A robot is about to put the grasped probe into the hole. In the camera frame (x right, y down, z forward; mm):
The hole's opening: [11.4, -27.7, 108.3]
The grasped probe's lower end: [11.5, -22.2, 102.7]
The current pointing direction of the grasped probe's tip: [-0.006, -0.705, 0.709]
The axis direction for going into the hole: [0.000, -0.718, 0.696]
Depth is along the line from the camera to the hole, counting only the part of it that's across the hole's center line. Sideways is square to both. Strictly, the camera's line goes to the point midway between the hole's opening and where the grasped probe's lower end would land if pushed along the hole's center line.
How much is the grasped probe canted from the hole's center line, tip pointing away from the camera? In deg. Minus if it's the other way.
0.9
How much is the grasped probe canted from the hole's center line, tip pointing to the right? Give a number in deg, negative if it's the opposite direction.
-0.5
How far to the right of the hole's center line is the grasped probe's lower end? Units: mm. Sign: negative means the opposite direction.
0
